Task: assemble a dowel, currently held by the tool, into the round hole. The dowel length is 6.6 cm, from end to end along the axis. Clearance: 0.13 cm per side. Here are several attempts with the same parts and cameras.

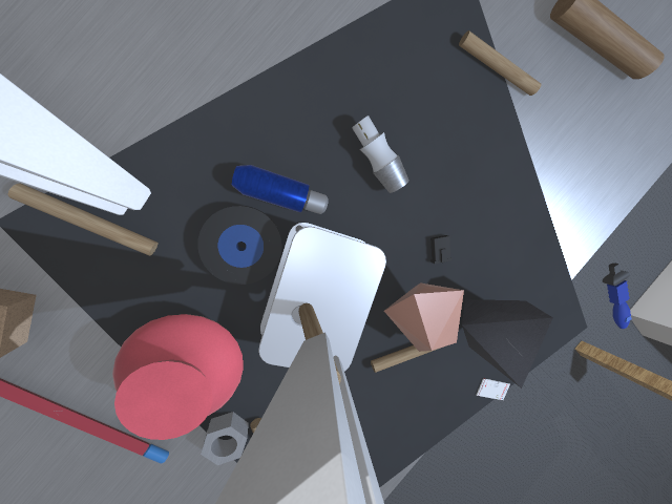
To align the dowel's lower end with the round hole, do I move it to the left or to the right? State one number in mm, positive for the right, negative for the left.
-3.1
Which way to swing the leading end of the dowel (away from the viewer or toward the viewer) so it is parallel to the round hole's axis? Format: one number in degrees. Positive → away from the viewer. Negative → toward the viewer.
-1
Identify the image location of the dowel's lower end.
(306, 310)

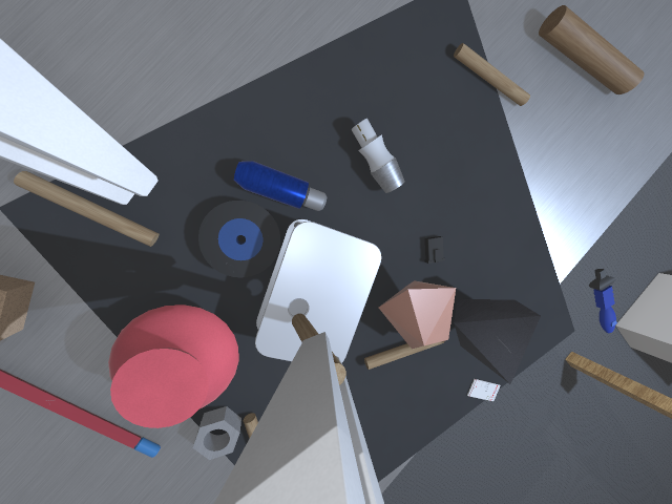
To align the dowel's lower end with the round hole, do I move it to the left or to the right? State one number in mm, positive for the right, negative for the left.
1.8
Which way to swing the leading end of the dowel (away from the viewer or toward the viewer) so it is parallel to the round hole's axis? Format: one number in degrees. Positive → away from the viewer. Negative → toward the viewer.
-5
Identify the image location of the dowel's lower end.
(299, 320)

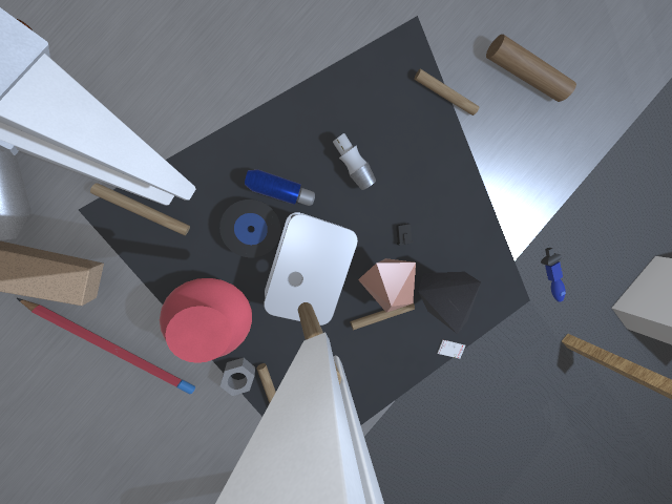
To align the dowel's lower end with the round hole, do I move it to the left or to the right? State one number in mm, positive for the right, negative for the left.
0.0
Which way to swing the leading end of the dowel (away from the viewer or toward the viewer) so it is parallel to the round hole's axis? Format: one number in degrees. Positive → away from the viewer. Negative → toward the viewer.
0
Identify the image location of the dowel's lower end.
(305, 309)

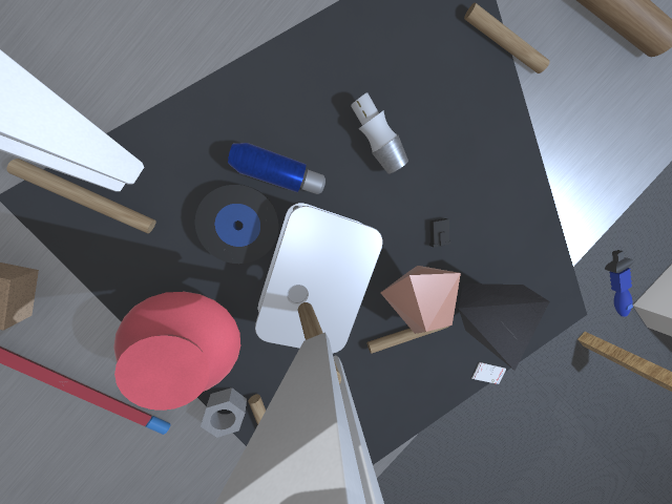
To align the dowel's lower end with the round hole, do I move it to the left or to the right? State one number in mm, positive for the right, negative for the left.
-2.3
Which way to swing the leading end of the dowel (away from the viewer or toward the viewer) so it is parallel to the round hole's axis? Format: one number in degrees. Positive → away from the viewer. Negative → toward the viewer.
-2
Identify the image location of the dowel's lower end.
(305, 309)

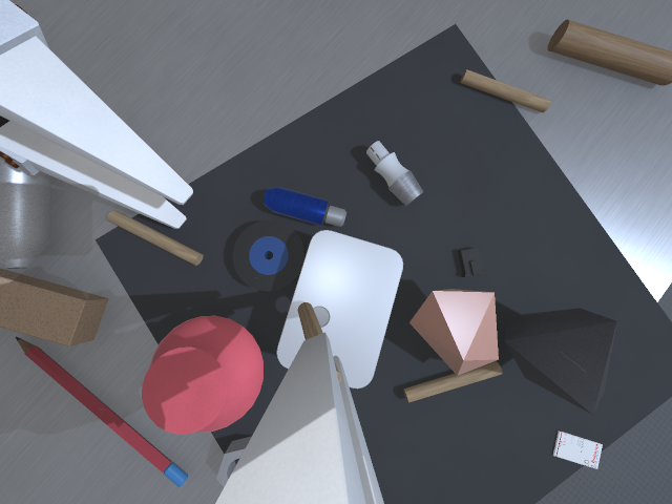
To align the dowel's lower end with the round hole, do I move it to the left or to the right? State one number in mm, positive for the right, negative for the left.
7.9
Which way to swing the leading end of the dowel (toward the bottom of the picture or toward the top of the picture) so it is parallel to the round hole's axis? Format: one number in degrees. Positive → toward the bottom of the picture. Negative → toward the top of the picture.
16
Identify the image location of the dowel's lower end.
(305, 309)

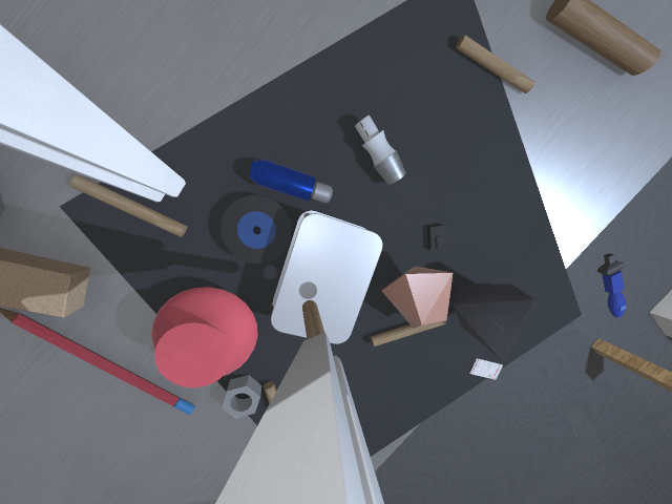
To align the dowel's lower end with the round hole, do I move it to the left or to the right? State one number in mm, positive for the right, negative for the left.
1.1
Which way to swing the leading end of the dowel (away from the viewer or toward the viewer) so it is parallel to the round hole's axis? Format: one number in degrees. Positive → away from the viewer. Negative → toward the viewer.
0
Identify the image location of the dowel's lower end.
(309, 307)

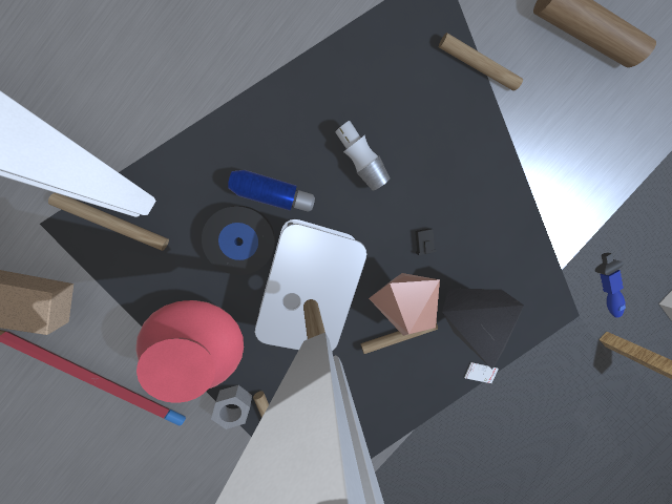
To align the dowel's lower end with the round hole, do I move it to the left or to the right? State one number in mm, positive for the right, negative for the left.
-11.5
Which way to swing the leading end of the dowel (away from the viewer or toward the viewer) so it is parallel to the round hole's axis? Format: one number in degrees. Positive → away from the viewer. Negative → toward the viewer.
0
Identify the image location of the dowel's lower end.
(310, 306)

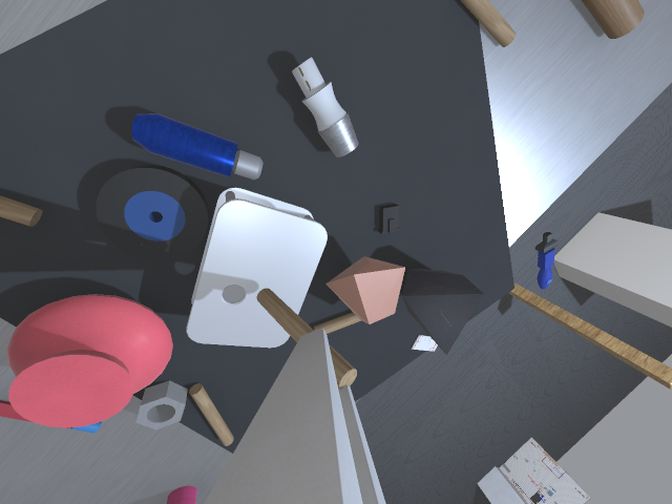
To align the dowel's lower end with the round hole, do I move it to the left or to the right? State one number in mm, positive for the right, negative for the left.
-15.3
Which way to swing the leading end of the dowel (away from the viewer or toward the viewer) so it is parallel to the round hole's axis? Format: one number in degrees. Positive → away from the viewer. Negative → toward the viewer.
2
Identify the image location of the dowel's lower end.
(264, 295)
